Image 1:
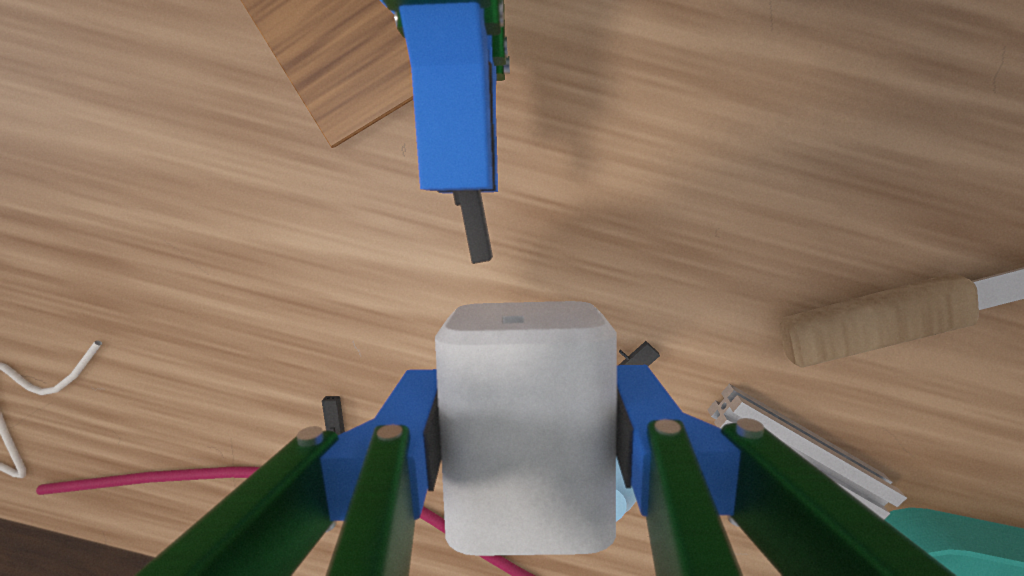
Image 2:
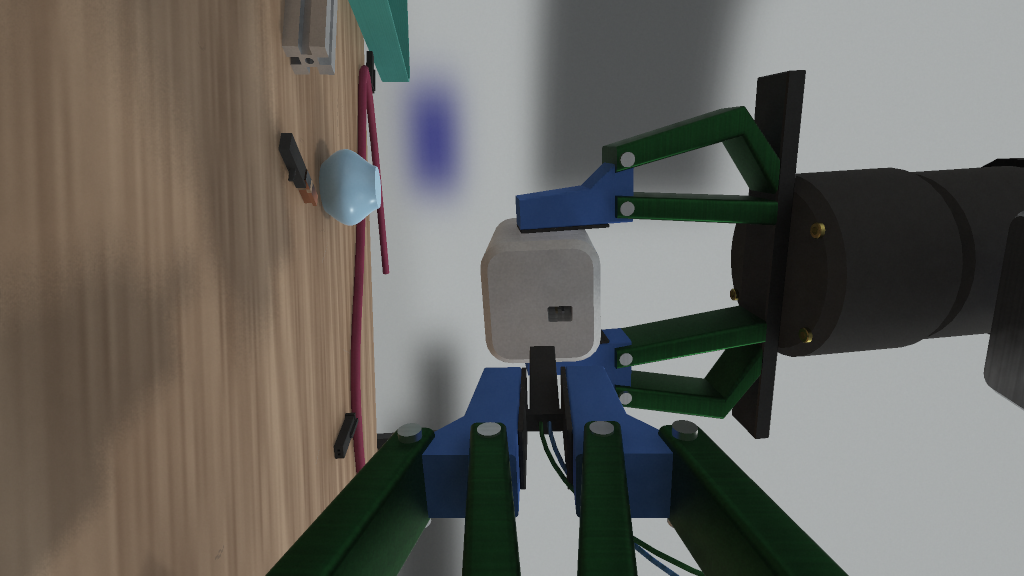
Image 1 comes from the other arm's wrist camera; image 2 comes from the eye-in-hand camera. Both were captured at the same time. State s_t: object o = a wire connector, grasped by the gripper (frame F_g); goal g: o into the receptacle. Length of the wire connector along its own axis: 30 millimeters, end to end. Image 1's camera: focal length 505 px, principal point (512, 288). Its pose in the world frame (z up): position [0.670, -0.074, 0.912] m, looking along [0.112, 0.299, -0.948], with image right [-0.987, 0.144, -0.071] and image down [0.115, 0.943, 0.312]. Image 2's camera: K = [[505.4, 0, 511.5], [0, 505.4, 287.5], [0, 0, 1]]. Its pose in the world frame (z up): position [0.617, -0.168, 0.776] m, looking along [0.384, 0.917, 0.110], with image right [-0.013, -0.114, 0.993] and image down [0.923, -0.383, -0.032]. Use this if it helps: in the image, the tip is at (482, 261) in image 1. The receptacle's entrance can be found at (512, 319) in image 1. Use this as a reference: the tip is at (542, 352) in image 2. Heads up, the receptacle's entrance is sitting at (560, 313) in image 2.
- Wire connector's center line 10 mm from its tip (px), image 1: (474, 218)
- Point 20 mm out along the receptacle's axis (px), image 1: (510, 229)
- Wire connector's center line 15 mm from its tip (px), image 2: (543, 384)
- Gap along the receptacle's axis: 12.8 mm
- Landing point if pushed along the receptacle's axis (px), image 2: (541, 335)
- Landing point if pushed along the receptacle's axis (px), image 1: (484, 314)
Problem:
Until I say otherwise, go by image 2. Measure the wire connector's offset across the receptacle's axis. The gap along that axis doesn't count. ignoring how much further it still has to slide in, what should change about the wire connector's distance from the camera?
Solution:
make it closer
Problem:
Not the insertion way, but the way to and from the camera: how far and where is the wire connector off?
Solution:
6.5 mm too far from the camera
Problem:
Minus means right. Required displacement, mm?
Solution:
-6.0 mm
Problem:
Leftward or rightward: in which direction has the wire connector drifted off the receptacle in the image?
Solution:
Leftward
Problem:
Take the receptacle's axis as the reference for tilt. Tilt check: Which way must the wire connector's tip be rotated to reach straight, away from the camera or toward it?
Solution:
The tip must be rotated 9° away from the camera.
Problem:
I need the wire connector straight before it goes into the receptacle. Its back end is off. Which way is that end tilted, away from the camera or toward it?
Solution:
Away from the camera.
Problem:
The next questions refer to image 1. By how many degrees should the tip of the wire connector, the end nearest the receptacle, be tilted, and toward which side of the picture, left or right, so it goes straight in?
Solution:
9° to the left
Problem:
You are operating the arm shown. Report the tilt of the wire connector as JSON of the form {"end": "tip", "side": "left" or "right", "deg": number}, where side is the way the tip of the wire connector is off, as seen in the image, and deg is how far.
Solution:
{"end": "tip", "side": "right", "deg": 9}
